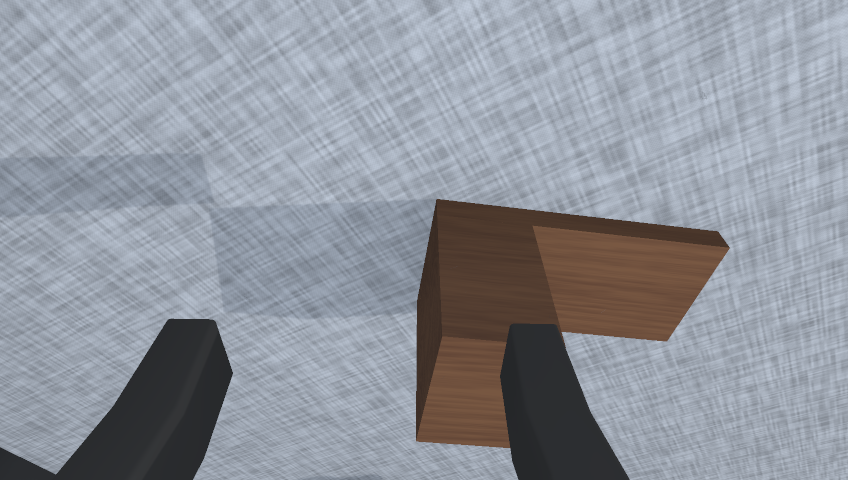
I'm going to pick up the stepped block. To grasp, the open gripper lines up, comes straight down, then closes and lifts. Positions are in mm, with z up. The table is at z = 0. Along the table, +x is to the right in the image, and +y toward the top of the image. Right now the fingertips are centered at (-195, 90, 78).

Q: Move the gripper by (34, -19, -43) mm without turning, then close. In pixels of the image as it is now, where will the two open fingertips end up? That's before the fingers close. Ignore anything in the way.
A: (393, 277) and (591, 280)

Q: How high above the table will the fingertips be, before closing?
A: 35 mm

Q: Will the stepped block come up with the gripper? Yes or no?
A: Yes
